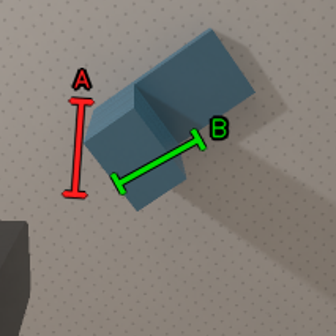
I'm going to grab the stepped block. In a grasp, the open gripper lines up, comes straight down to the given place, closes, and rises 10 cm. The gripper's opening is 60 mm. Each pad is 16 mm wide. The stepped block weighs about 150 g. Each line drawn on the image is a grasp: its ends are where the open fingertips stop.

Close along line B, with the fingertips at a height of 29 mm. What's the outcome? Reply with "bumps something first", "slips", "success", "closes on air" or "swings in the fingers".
success
